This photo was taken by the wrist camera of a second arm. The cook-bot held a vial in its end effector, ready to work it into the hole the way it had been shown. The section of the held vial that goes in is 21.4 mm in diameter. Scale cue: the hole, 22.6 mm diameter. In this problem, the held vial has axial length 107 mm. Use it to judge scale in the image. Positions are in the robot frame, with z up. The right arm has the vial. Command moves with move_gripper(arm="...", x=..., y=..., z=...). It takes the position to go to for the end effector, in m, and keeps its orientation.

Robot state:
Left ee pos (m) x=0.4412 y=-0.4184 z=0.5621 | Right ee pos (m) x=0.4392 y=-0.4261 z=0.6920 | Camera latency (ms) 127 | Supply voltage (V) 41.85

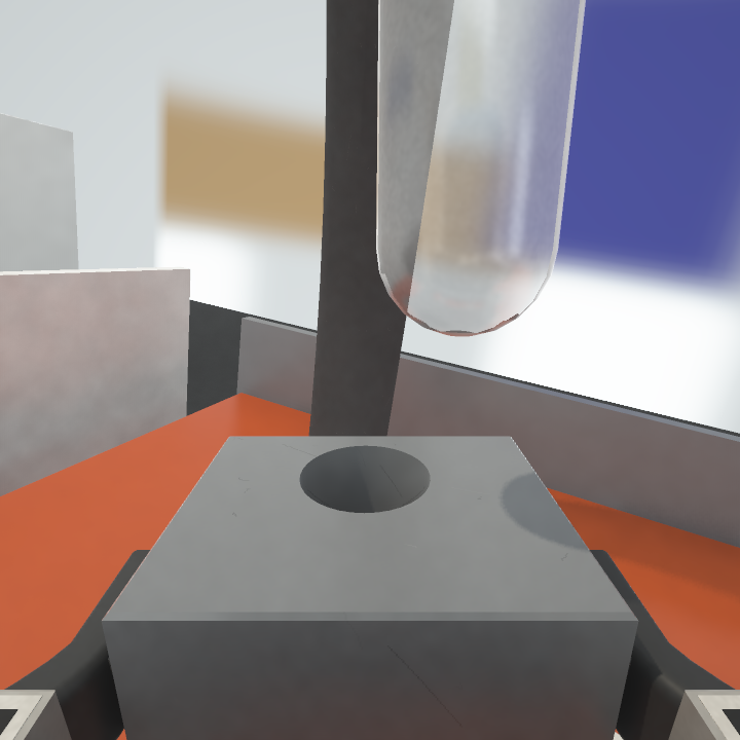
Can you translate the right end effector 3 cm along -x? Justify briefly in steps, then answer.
Now at x=0.4392 y=-0.4261 z=0.6920
Move by x=-0.0300 y=0.0000 z=0.0000
x: 0.4392 - 0.0300 = 0.4092
y: -0.4261 + 0.0000 = -0.4261
z: 0.6920 + 0.0000 = 0.6920
=> move_gripper(arm="right", x=0.4092, y=-0.4261, z=0.6920)
